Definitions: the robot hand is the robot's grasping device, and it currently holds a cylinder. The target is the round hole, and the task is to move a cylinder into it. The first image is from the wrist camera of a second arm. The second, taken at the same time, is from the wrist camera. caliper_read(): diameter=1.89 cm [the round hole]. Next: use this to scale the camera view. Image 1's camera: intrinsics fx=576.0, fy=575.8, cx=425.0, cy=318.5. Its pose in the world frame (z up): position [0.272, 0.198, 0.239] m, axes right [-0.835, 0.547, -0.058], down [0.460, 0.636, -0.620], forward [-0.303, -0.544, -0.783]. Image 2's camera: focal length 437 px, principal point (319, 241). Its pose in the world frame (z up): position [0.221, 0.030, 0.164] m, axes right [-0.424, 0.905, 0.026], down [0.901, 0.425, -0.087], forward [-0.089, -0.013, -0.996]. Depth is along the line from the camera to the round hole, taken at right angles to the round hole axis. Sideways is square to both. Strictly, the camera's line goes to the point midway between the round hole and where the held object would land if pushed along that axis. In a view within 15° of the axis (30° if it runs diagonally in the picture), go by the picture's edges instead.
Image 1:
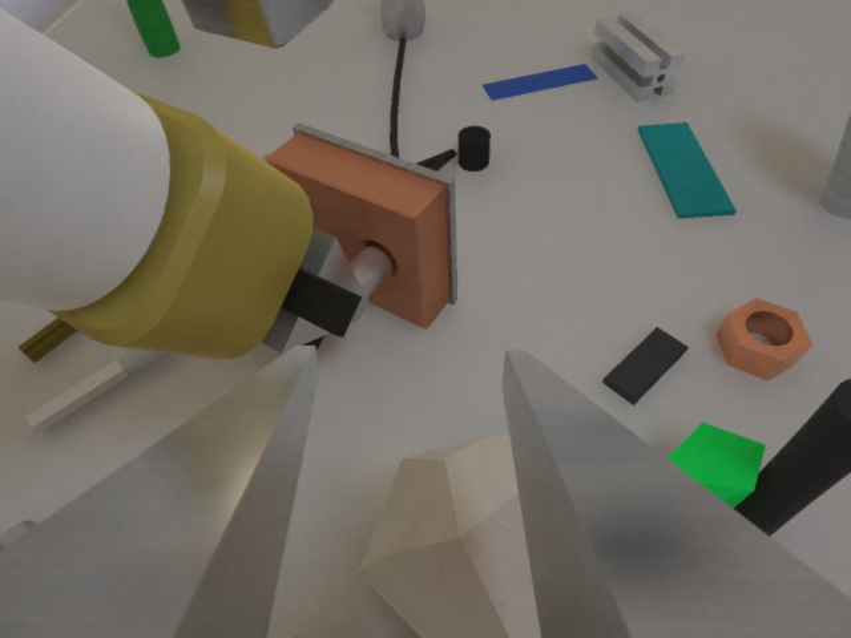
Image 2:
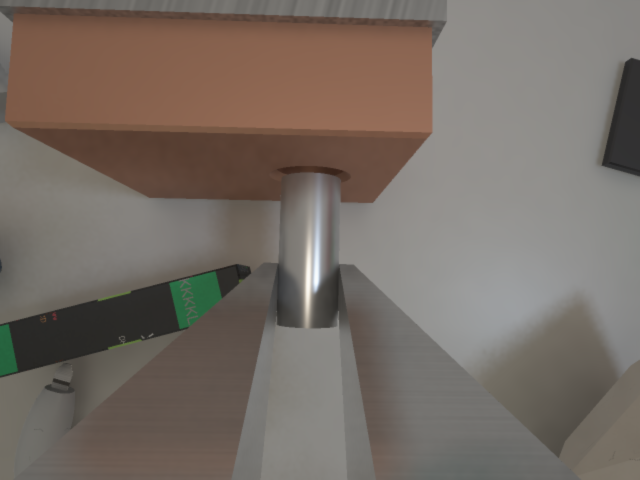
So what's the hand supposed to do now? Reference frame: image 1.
It's lined up and straight, so slide it straight in.
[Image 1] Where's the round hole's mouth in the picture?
(378, 258)
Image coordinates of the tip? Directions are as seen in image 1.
(377, 260)
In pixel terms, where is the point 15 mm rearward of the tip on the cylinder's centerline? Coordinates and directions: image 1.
(358, 280)
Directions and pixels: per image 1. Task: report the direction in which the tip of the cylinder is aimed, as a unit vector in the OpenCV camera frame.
[0.55, -0.68, 0.50]
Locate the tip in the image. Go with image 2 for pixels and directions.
(311, 179)
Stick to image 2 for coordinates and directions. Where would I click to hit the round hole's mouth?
(310, 176)
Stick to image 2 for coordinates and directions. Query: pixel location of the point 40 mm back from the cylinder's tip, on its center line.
(307, 323)
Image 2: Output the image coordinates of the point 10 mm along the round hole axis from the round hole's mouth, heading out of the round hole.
(309, 211)
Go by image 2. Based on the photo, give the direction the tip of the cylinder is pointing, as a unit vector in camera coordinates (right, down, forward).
[0.03, -1.00, 0.09]
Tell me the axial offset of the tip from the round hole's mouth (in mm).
1 mm
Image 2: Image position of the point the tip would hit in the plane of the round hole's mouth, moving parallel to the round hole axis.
(311, 176)
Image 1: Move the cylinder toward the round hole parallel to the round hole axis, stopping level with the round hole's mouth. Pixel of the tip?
(378, 259)
